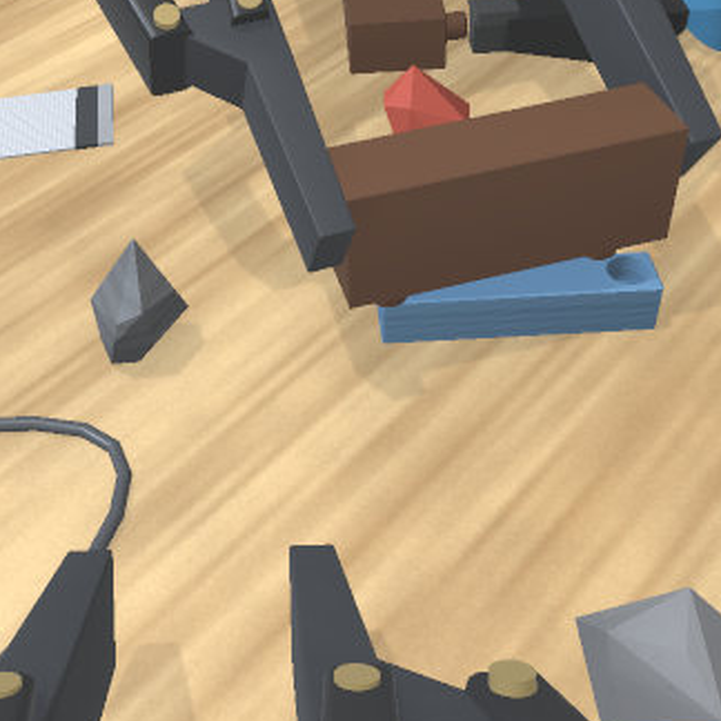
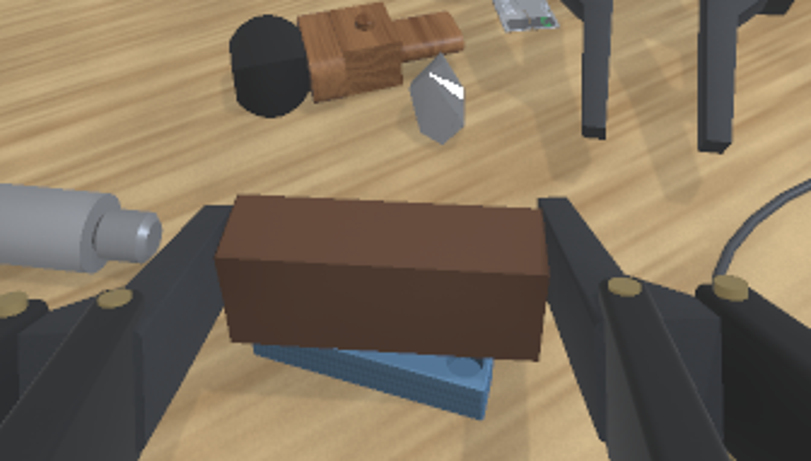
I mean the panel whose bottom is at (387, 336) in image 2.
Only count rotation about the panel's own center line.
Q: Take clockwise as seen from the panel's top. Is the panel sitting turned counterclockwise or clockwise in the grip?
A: clockwise

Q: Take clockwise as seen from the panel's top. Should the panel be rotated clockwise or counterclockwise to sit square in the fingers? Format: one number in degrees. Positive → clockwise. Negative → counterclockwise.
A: -4

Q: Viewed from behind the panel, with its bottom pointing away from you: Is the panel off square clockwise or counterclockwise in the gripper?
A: clockwise
